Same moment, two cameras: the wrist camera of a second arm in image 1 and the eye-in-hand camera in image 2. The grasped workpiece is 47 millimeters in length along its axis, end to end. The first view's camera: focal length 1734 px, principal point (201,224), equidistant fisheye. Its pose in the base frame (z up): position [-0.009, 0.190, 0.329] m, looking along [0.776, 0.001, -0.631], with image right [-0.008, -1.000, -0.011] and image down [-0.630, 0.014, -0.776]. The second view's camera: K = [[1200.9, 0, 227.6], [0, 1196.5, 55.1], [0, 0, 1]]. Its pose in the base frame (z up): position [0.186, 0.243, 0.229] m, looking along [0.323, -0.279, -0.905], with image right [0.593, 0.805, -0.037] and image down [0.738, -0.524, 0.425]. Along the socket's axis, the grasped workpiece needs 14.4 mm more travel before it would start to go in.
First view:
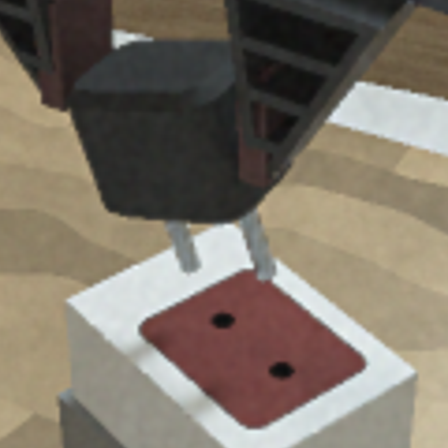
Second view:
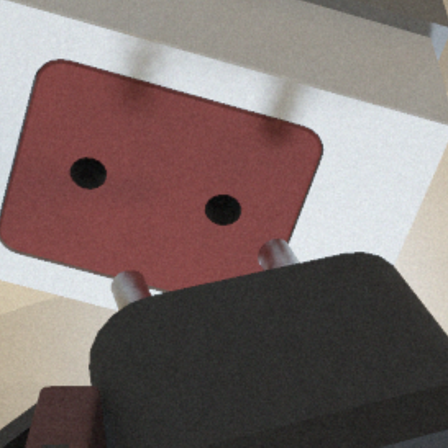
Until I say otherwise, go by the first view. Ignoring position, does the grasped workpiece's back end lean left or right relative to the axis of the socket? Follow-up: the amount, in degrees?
left, 16°

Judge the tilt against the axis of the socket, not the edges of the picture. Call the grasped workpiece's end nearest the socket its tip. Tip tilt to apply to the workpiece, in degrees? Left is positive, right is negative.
+16°

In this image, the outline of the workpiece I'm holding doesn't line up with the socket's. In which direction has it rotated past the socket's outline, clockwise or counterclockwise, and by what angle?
Counterclockwise, 19°.

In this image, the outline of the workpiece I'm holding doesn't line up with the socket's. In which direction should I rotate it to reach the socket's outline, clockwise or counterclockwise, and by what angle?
Clockwise, 19°.

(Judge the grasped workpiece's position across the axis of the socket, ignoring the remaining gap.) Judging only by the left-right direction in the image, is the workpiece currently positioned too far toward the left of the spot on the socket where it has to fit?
Yes

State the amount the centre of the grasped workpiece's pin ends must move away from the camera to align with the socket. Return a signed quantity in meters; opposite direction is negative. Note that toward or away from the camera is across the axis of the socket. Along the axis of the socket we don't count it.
-0.0056

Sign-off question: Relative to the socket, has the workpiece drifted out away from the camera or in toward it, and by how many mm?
Out away from the camera, 5.6 mm

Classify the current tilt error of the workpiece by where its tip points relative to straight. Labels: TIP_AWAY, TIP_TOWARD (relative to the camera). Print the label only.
TIP_TOWARD

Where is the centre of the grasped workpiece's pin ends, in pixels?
(229,272)

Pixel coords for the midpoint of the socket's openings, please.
(251,345)

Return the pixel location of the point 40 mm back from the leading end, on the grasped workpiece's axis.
(168,97)

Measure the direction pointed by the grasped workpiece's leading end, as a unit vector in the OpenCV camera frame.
[0.29, 0.84, 0.46]

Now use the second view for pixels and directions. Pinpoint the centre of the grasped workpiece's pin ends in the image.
(200,267)

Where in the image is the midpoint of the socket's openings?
(156,191)

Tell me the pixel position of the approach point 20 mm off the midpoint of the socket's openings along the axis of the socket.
(141,278)

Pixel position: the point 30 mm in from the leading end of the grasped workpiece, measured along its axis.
(280,422)

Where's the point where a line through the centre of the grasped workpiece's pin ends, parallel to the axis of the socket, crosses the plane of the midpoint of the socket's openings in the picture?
(207,205)

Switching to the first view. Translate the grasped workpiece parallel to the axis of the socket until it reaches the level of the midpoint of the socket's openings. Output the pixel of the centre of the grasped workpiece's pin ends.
(229,326)
